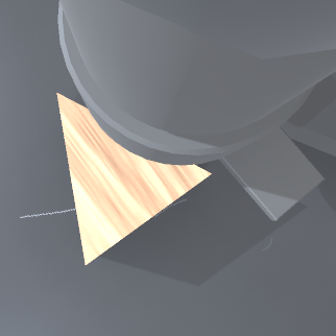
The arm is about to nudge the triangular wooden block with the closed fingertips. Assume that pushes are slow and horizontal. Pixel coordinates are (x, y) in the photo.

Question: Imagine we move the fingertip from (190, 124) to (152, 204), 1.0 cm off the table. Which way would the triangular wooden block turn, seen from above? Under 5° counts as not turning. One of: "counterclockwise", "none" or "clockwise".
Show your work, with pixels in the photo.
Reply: In the photo, it goes mostly down.
The center of mass is at (119, 178).
The push's line passes right of the center of mass.
Pushing down, right of the center of mass, turns it clockwise.
Answer: clockwise
